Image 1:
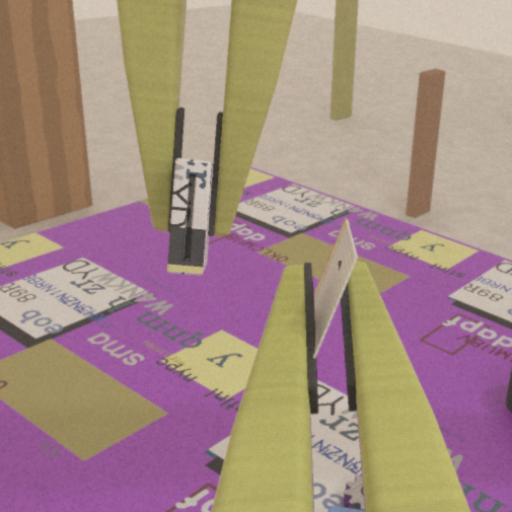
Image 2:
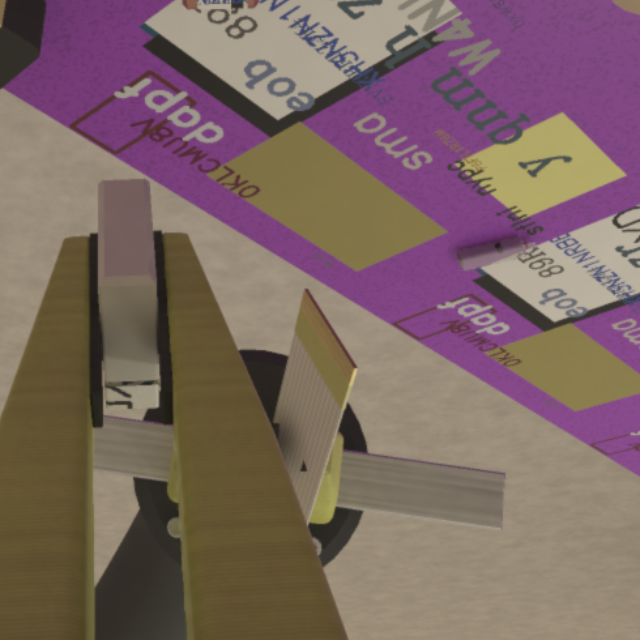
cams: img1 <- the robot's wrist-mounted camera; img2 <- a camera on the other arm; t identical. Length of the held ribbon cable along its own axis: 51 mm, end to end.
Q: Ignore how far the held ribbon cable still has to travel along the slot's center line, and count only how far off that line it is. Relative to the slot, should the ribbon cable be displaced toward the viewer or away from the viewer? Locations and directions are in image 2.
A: Toward the viewer
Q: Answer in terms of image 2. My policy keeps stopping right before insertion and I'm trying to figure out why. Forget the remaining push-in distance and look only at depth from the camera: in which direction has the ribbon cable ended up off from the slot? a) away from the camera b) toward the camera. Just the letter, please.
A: a
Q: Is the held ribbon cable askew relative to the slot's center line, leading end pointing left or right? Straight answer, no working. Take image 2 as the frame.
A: Right
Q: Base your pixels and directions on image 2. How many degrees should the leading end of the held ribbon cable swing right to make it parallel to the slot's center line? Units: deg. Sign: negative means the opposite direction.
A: -6
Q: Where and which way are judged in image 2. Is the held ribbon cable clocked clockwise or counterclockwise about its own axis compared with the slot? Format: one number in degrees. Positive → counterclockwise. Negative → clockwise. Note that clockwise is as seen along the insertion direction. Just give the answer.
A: -16
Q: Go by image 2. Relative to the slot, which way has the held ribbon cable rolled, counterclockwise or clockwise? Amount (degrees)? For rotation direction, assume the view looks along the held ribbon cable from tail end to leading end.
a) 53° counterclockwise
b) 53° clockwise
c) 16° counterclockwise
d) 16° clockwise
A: d
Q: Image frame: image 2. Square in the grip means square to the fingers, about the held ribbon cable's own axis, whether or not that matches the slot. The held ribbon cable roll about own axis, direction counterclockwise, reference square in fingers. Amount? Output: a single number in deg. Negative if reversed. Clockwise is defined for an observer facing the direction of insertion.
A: -26
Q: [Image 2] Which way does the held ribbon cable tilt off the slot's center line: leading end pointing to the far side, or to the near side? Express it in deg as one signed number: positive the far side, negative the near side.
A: -5
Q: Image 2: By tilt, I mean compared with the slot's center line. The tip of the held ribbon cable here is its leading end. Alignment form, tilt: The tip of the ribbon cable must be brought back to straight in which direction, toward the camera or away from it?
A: The tip must be brought back 5° away from the camera.
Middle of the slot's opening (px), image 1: x=189, y=217
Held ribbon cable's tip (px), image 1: x=330, y=255
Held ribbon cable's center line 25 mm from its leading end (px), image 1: x=332, y=276
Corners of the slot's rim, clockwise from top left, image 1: x=189, y=174, x=195, y=174, x=188, y=260, x=182, y=259
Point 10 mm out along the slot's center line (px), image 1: x=186, y=219
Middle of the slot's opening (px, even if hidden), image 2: x=130, y=351
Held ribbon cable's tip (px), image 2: x=330, y=327
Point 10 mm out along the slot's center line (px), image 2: x=132, y=398
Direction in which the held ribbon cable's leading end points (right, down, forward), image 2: [0.08, -0.74, -0.67]
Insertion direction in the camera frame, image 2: [-0.02, -0.80, -0.60]
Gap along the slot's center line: 0.1 cm
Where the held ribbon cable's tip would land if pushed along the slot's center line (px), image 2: x=330, y=320
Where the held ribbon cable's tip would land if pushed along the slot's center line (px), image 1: x=330, y=254
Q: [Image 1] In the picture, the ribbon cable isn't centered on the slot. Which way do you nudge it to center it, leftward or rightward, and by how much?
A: Leftward, 31 mm
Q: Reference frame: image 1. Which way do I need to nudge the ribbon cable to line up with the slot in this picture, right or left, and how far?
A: Left, 31 mm
